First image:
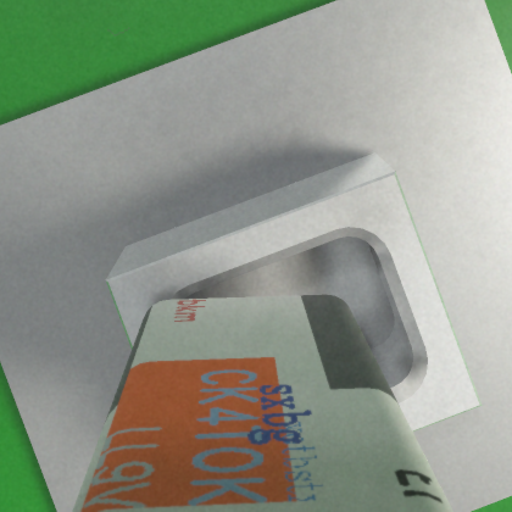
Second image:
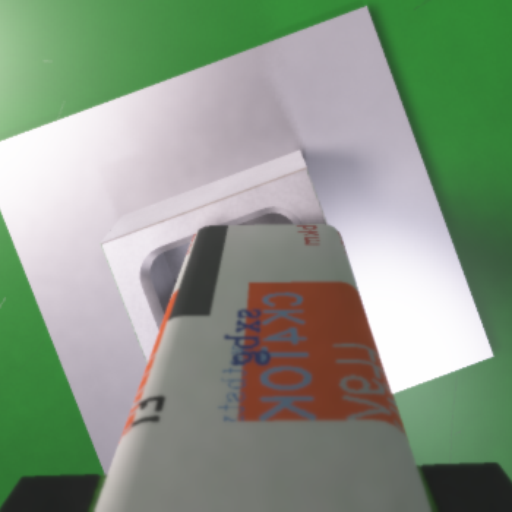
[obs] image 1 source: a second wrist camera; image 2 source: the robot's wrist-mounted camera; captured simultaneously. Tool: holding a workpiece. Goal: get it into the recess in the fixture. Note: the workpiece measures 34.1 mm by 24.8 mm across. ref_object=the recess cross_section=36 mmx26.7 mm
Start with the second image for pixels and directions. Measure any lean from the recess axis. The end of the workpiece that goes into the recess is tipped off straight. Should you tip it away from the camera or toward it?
away

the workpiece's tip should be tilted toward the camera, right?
no

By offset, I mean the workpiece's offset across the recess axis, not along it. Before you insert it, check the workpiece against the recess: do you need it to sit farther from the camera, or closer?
Farther

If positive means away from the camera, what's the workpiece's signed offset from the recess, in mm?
-4 mm

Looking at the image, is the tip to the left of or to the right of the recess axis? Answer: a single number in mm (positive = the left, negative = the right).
-7

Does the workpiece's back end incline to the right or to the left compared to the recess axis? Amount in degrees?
left, 1 deg

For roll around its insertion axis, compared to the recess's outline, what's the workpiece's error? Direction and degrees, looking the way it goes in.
Clockwise 19°

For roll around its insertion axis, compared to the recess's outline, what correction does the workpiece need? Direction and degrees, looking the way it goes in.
Counterclockwise 19°
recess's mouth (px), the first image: (295, 344)
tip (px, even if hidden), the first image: (249, 373)
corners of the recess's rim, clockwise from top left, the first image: (164, 307), (369, 229), (424, 380), (220, 458)
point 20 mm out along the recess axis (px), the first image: (302, 393)
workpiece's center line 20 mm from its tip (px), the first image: (251, 422)
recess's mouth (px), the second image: (234, 288)
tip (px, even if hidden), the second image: (267, 276)
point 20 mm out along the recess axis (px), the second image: (230, 328)
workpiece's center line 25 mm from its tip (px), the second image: (266, 332)
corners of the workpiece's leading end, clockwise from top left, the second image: (194, 227), (338, 225), (339, 324), (197, 326)
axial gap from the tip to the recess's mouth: 3 mm
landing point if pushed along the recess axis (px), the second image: (267, 272)
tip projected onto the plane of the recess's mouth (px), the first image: (249, 367)

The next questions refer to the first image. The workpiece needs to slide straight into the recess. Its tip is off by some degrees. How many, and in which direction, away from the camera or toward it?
3 degrees, away from the camera.
